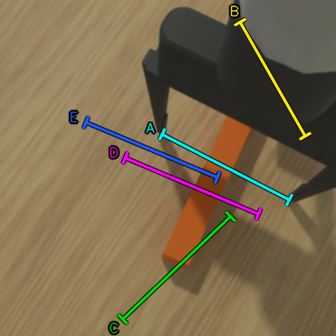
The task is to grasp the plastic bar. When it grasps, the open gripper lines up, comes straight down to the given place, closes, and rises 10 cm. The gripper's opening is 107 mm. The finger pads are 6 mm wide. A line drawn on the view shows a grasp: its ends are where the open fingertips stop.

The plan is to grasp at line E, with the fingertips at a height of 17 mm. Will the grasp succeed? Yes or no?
No
